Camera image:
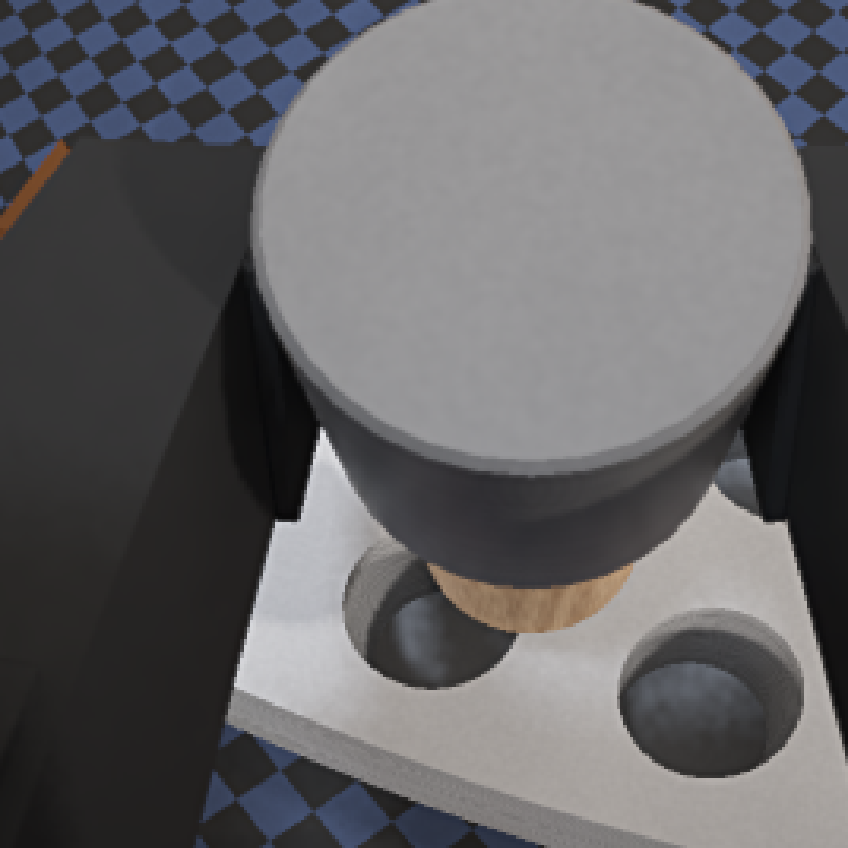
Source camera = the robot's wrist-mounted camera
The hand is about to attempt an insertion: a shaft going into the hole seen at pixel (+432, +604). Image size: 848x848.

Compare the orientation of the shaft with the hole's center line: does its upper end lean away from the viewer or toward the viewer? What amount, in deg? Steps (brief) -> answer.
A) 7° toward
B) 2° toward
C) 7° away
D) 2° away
Tip at [531, 534]
50 mm back along its center line: [531, 343]
If it were straight, that would be at [514, 260]
The difference has a component of 82.6 px toward the viewer
At about 14.56 px/mm, that's 82.6 / 14.56 = 5.7 mm
Its upper end leans asin(5.7 / 50) = 7° that way, so its tip points away from the viewer
Answer: A
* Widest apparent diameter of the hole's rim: 181 px
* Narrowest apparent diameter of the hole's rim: 164 px
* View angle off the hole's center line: 17°
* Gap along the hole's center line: 24.8 mm
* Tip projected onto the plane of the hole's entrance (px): [535, 604]
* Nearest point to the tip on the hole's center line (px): [408, 534]
